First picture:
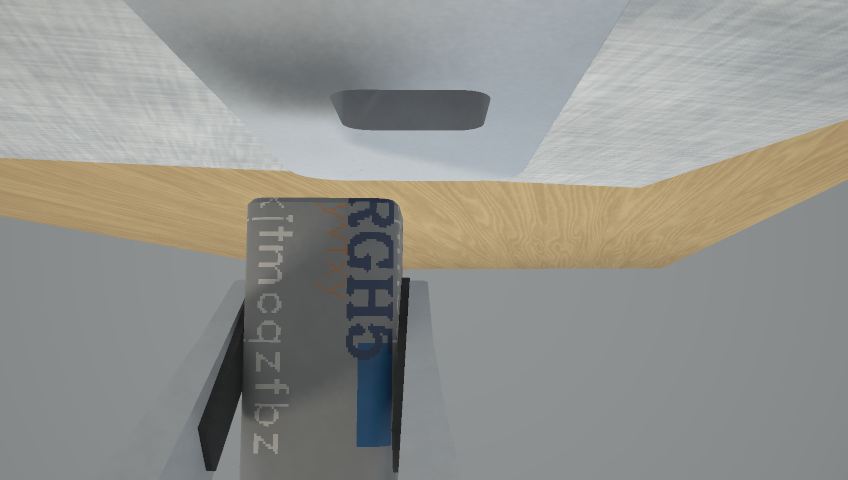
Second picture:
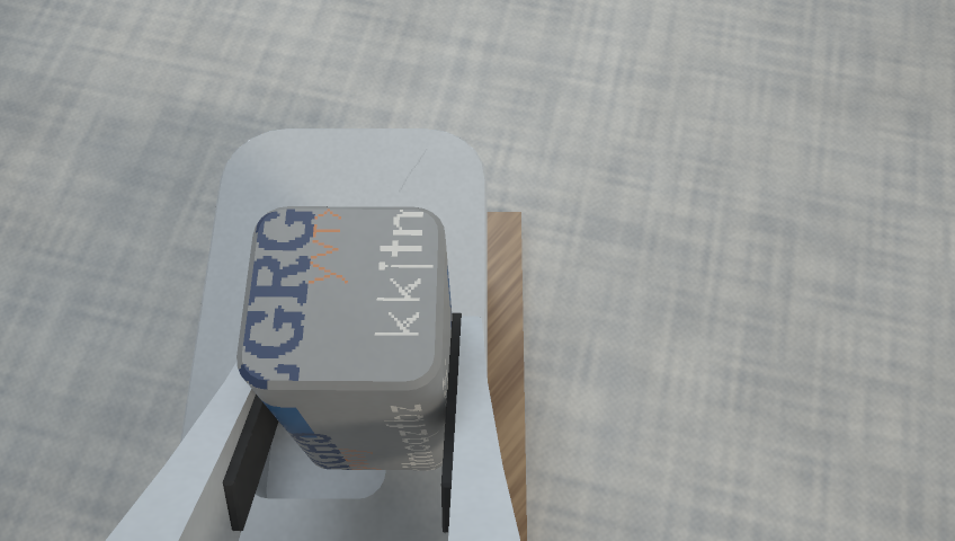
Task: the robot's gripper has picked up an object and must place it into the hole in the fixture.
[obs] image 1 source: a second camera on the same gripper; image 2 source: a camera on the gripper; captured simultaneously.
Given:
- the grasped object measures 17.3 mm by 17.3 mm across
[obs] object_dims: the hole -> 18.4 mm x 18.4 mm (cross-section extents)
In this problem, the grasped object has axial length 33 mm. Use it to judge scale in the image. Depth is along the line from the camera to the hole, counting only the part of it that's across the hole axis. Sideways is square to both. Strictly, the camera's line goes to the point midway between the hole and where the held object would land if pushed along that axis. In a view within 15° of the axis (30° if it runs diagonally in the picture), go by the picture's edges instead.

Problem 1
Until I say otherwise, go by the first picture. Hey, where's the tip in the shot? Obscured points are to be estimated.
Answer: (330, 207)
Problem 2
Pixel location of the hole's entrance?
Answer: (411, 112)
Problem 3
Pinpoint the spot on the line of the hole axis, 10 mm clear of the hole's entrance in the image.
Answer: (411, 193)
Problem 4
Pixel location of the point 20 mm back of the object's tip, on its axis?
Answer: (327, 374)
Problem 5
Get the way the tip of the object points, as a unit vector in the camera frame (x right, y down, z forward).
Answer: [0.01, -1.00, 0.10]
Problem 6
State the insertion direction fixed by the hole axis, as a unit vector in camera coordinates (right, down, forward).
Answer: [0.01, -1.00, 0.10]
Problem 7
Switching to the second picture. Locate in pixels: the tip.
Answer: (383, 399)
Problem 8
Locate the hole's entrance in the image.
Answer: (318, 428)
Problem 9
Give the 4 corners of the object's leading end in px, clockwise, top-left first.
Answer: (322, 336), (451, 337), (448, 466), (310, 465)
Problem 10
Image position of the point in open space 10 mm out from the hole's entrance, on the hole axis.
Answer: (304, 407)
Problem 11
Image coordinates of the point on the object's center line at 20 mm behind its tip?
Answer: (362, 342)
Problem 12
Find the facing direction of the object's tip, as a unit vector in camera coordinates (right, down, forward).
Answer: [0.00, 0.42, 0.91]
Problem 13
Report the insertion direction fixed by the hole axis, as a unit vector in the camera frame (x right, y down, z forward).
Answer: [0.00, 0.42, 0.91]
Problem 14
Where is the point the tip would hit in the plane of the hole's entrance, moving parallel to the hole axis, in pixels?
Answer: (392, 424)
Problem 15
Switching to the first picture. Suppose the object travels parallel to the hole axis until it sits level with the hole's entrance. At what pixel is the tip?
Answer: (332, 113)
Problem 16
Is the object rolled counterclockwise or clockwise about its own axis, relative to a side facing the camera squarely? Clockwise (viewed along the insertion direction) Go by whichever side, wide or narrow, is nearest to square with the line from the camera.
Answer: Counterclockwise
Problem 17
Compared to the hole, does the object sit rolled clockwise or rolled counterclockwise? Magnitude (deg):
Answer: 0°
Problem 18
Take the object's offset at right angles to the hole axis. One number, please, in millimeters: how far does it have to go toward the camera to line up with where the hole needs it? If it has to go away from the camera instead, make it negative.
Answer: +1 mm
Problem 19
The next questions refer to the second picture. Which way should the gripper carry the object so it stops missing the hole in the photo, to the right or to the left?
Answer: It should carry it to the left.
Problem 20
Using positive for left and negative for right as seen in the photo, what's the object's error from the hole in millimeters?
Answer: -9 mm
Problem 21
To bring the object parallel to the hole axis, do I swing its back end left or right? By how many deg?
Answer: 0°
